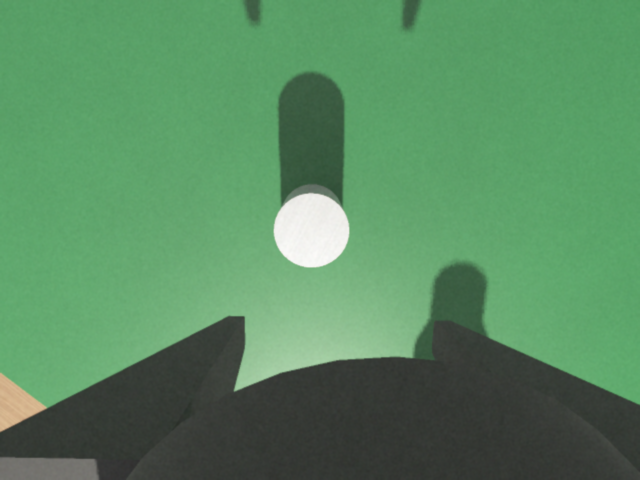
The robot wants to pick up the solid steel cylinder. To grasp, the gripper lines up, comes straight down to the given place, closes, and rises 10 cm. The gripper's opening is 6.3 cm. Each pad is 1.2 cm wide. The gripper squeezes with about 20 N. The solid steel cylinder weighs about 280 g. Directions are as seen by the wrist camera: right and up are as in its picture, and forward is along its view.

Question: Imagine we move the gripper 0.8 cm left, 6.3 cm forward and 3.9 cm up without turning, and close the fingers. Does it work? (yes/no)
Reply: yes
